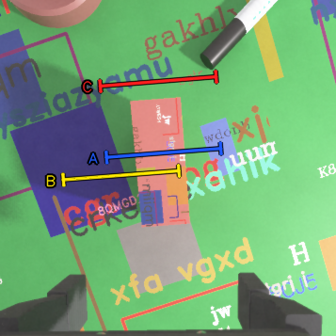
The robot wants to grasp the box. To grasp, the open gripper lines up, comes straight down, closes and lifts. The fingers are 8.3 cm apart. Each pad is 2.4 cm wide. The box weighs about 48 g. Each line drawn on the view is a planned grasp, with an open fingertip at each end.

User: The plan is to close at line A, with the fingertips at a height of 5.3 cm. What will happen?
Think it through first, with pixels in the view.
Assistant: Open fingertips: (106, 157) and (220, 148)
Way in: clear.
The fingers overlap it by 1.7 cm from their tips.
Width at the pads: 3.2 cm
Once gripped, the pads press on it head-on.
Weight: about 48 g
Center of mass: (163, 167), 0.9 cm horizontally from the middle of where it's gripped
The pads can hold that.
Answer: It's held firmly, and lifts cleanly.
